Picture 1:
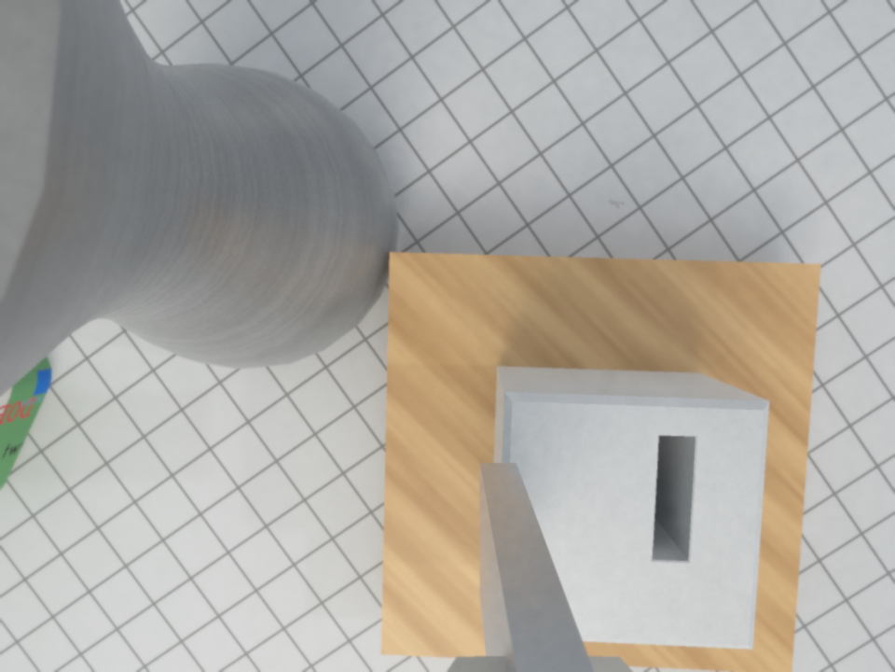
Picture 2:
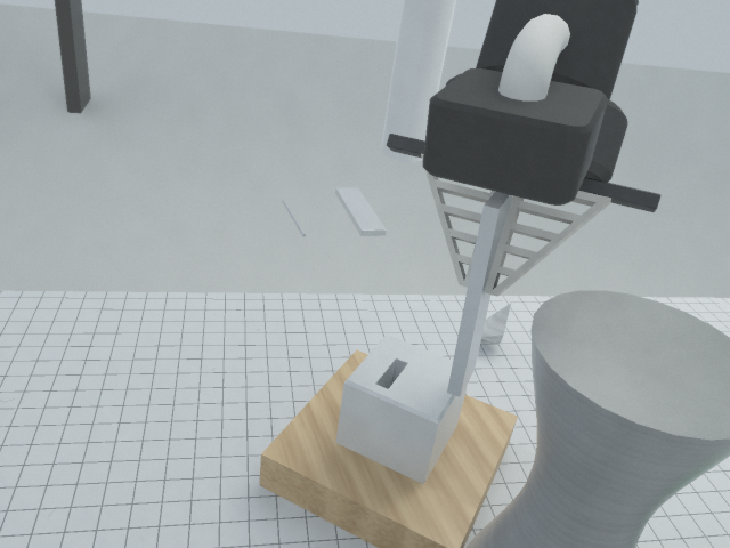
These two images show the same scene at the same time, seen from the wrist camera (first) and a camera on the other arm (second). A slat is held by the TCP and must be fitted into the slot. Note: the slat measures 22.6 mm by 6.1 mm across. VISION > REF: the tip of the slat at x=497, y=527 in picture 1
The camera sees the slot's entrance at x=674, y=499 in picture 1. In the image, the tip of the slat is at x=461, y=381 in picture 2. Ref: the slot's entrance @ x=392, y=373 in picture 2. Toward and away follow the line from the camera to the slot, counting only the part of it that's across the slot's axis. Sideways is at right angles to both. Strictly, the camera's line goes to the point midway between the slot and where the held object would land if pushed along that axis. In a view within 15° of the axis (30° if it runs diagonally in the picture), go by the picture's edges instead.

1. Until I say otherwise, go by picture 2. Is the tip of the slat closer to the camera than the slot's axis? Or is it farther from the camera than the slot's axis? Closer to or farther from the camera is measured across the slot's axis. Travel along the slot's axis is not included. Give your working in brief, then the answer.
Picture 2: tip at x=461, y=381, slot at x=392, y=373
Picture 1: tip at x=497, y=527, slot at x=674, y=499
Let g be the gap along the axis, d the offset away from picture 2's camera, and s the offset to the right in picture 2
s ≈ 31.9 mm
In picture 2 it looks 2.3 mm out along the axis: 0.78 g + 0.62 d - 0.04 s = 2.3
In picture 1 it looks -25.4 mm across the axis (right is positive): -0.5 d - 0.86 s = -25.4
Solving: g = 7.8 mm, d = -4.1 mm
=> Closer

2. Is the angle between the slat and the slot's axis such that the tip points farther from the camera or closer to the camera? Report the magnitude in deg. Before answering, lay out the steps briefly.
If it were straight, the slat would be seen about 52° from end-on
It's seen about 53° from end-on
Its back end leans 53 - 52 = 1° farther from the camera, so its tip points closer to the camera
=> Closer, 1°

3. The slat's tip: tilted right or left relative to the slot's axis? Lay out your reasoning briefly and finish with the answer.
Tip at x=461, y=381
50 mm back along its center line: x=480, y=287
If it were straight, that would be at x=484, y=289
The difference has a component of 4.4 px left
At about 2.42 px/mm, that's 4.4 / 2.42 = 1.8 mm
Its back end leans asin(1.8 / 50) = 2° that way, so its tip points right
=> Right

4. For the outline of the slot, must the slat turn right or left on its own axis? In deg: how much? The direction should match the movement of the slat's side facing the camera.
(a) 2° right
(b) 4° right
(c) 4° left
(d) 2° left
d

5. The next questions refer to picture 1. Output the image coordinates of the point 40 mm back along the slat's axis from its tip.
x=523, y=655

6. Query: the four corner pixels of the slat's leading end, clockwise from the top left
x=479, y=462, x=516, y=462, x=515, y=591, x=479, y=591

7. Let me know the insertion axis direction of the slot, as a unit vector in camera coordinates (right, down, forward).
[0.04, -0.08, 1.00]

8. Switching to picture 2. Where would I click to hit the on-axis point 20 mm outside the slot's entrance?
x=398, y=339

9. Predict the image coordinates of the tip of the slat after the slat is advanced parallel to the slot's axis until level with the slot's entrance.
x=457, y=394

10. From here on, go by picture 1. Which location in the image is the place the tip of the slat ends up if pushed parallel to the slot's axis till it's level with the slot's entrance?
x=496, y=511

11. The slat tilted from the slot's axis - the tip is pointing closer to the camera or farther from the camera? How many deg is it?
Closer, 1°
